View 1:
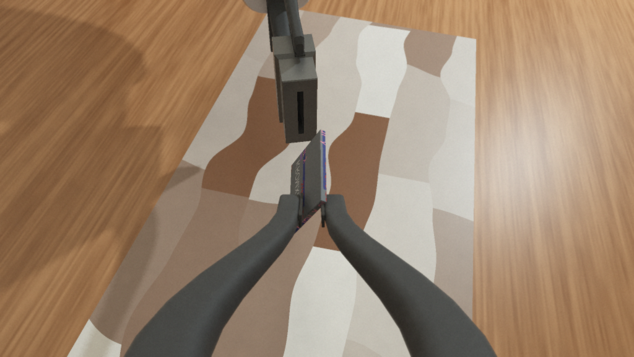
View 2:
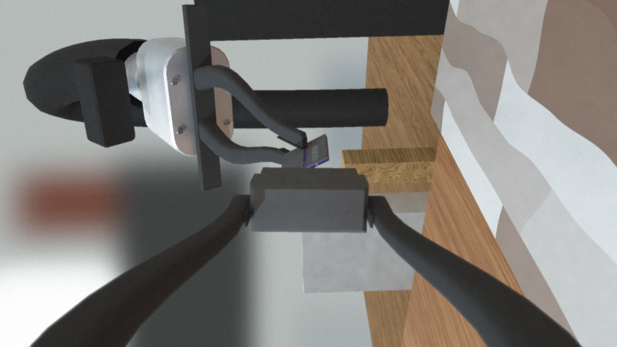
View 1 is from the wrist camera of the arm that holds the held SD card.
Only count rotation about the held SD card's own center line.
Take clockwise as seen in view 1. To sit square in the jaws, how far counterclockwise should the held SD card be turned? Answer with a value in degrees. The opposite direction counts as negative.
28
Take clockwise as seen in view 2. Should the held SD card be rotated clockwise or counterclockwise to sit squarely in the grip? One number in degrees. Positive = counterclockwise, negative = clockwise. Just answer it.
-28
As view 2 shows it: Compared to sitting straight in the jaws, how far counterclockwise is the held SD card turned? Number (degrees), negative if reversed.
28
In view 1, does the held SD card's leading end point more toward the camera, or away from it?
away
